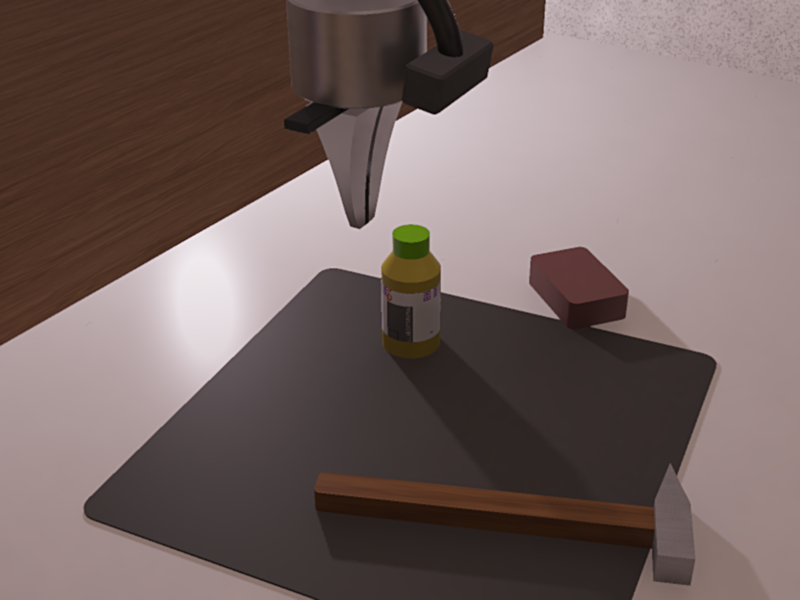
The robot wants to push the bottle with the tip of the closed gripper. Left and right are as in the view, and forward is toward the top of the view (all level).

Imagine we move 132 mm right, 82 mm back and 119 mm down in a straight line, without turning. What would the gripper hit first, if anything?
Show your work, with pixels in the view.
Path of the gripper's tip: [362, 223] to [577, 456]
Height above the table: 161 mm to 42 mm
Nothing is in the way.
Answer: Nothing
